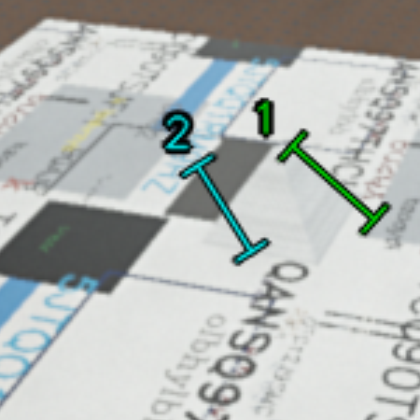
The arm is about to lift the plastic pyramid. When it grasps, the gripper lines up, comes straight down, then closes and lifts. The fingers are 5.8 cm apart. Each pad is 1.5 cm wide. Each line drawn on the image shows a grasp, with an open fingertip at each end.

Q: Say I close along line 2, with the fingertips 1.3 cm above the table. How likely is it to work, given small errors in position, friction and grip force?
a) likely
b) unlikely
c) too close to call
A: b
